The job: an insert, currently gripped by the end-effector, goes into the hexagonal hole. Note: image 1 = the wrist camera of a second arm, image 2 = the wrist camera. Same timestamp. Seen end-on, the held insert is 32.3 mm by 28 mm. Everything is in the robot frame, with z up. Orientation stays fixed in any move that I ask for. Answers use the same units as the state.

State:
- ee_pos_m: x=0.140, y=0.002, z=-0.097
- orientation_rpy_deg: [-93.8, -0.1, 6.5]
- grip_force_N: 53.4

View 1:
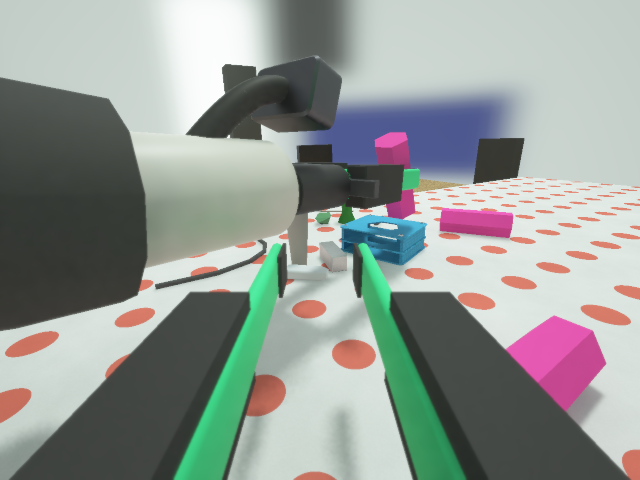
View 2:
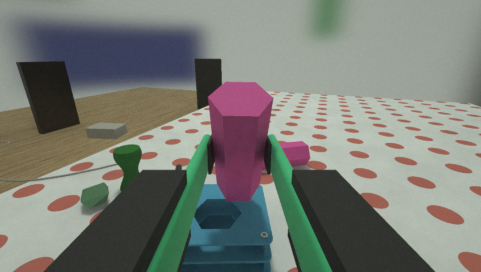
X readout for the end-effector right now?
0.140

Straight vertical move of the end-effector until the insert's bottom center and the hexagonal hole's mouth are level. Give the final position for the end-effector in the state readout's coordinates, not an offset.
x=0.140, y=0.002, z=-0.114
